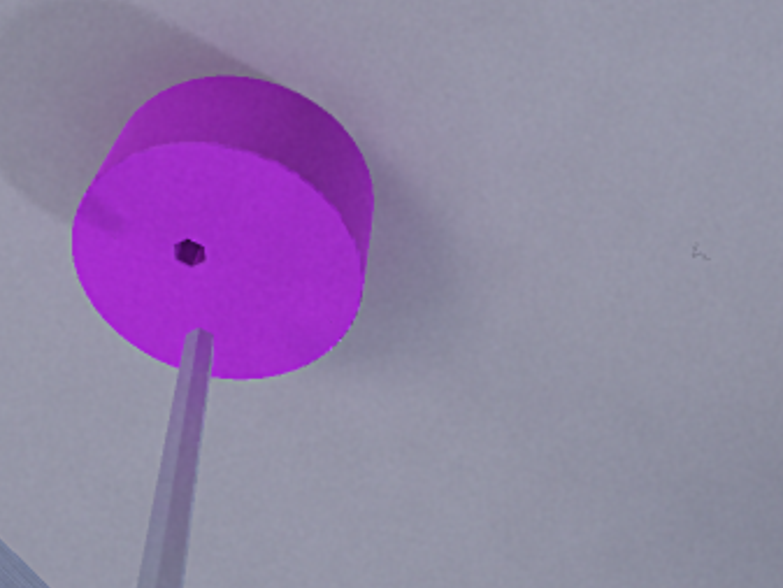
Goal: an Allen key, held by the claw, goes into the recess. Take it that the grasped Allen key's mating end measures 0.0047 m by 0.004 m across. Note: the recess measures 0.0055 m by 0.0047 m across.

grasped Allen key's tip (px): x=200, y=340
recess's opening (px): x=189, y=253
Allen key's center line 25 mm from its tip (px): x=185, y=429
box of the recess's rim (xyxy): [174, 240, 205, 267]
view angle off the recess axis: 40°
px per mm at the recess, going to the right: 6.4
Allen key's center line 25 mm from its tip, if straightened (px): x=157, y=469
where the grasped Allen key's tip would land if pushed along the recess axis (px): x=220, y=280

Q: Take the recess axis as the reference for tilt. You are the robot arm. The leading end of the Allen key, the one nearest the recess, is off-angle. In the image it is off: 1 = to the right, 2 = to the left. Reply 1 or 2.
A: 2

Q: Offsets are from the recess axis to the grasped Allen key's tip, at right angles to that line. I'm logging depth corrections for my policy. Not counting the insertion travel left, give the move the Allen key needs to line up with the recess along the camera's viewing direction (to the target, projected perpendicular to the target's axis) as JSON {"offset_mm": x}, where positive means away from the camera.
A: {"offset_mm": -3}

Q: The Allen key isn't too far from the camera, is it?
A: Yes, it is.

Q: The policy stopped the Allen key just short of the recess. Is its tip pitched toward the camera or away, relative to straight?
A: Its tip is pitched away from the camera.

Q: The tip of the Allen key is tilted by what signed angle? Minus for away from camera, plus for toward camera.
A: -18°
